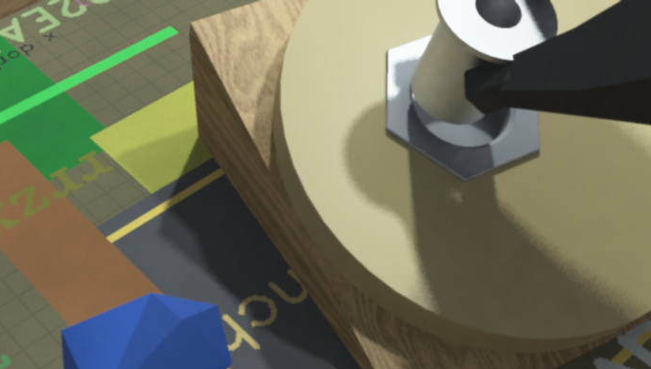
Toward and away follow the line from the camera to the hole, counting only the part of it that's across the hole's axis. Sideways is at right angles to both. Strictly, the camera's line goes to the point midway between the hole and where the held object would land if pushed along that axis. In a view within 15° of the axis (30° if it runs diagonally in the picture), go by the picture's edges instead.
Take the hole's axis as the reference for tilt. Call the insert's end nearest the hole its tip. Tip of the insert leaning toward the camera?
Yes

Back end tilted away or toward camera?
away

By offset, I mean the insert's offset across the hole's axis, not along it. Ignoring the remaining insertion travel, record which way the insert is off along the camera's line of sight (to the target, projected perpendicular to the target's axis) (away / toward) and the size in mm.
Toward, 3 mm

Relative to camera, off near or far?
Near

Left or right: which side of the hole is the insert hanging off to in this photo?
left
